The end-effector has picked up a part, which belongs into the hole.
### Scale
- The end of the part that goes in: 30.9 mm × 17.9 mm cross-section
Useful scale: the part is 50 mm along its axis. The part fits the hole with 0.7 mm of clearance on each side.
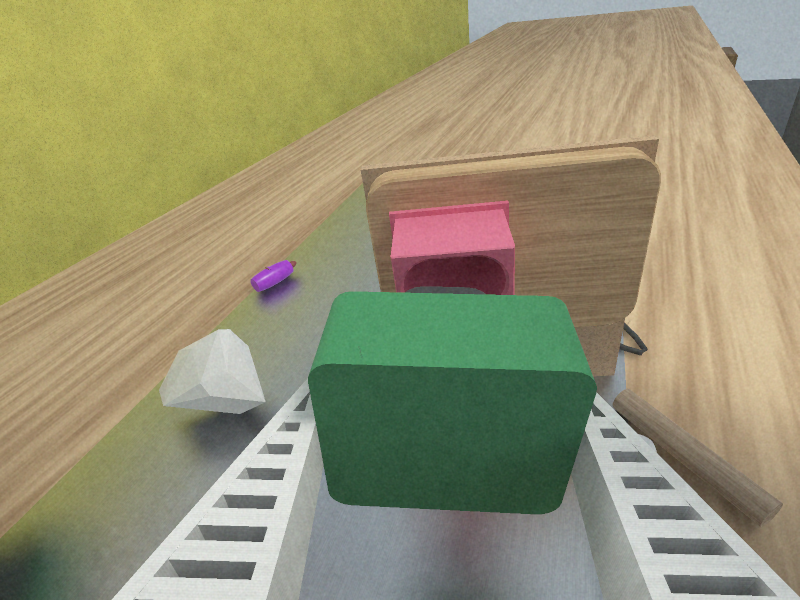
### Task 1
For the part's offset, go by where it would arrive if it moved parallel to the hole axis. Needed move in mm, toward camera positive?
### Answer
3.2 mm
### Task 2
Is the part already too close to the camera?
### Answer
No
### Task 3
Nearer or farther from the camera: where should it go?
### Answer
nearer
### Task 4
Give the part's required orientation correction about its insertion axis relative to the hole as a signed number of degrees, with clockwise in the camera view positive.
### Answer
-6.0°
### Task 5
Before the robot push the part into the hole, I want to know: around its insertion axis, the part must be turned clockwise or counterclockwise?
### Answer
Counterclockwise
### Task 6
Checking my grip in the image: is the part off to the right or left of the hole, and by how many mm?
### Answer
Left, 3.6 mm
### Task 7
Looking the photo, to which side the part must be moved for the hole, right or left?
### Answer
Right
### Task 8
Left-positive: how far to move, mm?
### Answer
-3.6 mm
